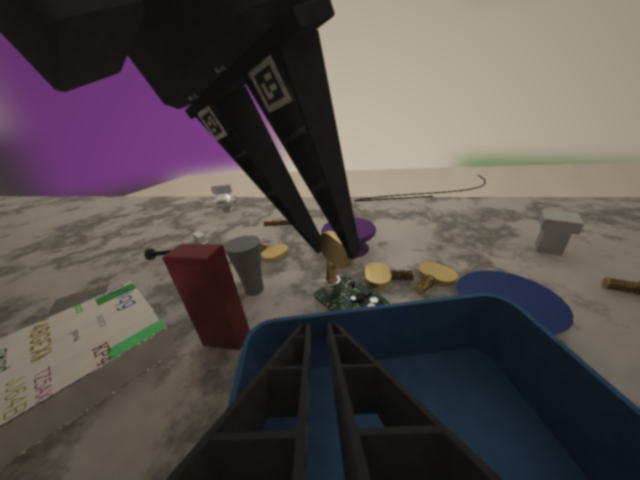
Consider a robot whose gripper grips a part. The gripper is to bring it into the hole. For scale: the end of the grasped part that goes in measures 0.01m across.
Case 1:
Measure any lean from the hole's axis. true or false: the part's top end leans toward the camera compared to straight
true
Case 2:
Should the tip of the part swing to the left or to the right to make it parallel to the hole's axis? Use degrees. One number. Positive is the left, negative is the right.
-10
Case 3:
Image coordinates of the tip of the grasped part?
(330, 279)
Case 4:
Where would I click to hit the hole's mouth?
(332, 279)
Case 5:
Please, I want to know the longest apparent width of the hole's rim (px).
12
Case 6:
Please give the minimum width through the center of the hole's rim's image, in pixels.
7
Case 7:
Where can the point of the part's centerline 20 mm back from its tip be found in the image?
(333, 261)
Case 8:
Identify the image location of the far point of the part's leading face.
(330, 275)
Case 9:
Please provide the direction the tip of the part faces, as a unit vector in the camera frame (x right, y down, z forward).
[-0.09, 0.80, 0.59]
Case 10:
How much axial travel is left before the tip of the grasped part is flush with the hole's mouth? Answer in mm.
1.3 mm
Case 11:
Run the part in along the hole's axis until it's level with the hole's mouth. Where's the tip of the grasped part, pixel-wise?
(330, 280)
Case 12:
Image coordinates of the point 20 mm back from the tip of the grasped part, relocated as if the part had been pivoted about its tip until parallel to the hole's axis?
(328, 259)
